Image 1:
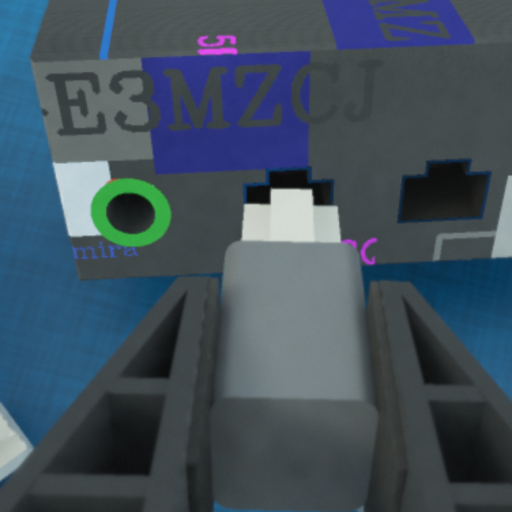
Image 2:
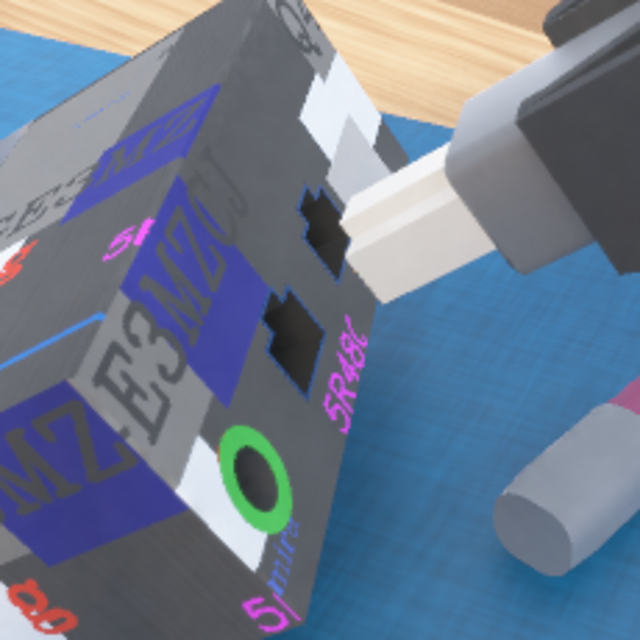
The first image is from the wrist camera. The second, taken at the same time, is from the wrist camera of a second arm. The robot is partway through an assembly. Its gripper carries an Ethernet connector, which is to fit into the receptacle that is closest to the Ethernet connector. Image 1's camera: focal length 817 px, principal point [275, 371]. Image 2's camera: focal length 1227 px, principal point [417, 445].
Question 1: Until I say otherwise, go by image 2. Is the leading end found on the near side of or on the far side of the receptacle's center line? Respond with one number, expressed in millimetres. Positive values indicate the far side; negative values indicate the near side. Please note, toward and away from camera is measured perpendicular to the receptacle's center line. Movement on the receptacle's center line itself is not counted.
-4.0
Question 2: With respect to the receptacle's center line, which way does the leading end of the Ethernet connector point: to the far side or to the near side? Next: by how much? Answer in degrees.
far side, 6.1 deg
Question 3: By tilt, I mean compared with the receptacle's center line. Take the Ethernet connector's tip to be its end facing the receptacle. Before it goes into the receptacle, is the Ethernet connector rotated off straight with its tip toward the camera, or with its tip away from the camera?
It's rotated with its tip away from the camera.
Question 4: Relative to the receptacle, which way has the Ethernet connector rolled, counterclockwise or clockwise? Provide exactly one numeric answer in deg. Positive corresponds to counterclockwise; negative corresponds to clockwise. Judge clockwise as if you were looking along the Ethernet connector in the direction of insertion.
-2.0
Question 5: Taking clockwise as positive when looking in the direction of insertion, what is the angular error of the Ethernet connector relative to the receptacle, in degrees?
2.0°
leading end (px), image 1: [290, 227]
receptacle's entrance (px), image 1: [288, 205]
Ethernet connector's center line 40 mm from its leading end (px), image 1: [291, 452]
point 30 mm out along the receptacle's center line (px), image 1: [310, 340]
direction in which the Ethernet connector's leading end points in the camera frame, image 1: [0.01, -0.64, 0.77]
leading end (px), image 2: [375, 250]
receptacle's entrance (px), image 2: [297, 341]
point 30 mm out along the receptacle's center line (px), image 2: [526, 234]
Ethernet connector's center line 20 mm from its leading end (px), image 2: [533, 167]
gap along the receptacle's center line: 15.3 mm
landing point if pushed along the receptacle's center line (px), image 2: [261, 306]
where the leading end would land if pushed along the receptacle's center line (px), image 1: [280, 166]
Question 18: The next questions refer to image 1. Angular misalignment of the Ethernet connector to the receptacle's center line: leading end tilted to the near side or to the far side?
far side
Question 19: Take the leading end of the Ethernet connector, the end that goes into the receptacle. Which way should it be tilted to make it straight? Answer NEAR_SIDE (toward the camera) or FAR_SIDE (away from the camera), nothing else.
NEAR_SIDE
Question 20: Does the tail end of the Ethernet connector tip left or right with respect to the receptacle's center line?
left
